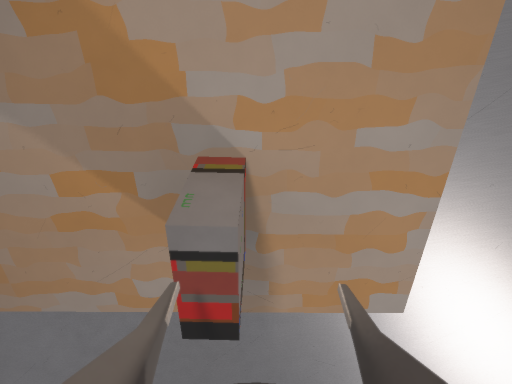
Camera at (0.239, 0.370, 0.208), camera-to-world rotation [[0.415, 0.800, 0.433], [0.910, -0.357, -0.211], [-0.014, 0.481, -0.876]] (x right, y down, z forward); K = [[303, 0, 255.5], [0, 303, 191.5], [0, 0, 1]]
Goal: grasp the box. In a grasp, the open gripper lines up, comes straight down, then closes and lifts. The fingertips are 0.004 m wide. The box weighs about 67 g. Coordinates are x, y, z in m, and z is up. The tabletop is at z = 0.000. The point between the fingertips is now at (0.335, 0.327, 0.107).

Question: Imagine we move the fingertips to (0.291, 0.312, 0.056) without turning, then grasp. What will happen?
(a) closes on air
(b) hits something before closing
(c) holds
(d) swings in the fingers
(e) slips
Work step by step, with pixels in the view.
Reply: Open fingertips: (137, 171) and (268, 172)
Their height above the table: 0.056 m
Way in: clear.
Between the pads: nothing. They close 0.011 m to the side of it.
Answer: a

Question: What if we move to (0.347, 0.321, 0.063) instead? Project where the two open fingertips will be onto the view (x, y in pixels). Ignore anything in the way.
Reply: (198, 246) and (318, 248)

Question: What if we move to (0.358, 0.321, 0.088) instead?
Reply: (199, 290) and (332, 292)

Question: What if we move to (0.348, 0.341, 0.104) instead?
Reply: (221, 291) and (375, 293)

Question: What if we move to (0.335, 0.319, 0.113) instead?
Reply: (160, 300) and (323, 302)
